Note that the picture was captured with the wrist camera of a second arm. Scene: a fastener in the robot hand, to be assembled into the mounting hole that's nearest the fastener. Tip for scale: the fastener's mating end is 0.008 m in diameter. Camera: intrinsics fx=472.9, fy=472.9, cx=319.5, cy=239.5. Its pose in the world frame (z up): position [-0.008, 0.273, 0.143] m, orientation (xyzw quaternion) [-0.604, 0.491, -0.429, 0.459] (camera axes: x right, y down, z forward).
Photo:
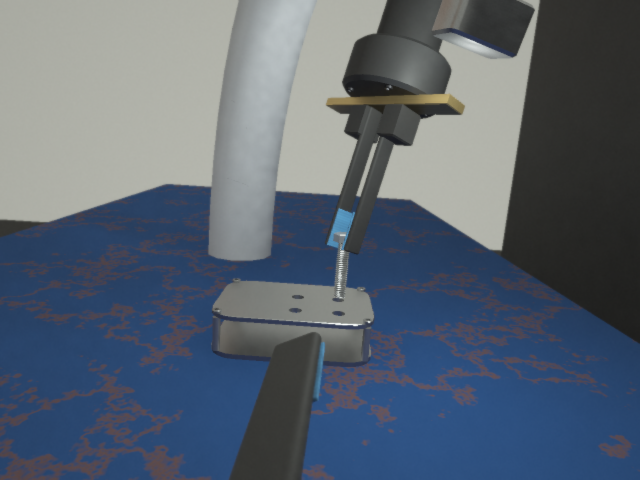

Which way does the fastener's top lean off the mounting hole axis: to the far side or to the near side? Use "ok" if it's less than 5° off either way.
ok
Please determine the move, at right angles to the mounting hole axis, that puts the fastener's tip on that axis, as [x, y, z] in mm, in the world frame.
[1.1, -0.3, 0.0]
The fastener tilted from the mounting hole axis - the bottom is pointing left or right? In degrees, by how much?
left, 1°
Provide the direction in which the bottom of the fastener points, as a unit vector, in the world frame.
[-0.04, 0.01, -1.00]
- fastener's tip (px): (339, 296)
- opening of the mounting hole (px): (338, 313)
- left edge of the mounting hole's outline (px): (331, 312)
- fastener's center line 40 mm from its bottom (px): (344, 237)
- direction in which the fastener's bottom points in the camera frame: [-0.08, 0.98, 0.17]
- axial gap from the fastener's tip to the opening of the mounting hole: 12.0 mm
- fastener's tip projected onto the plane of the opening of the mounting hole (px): (337, 313)
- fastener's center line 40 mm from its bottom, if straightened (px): (343, 237)
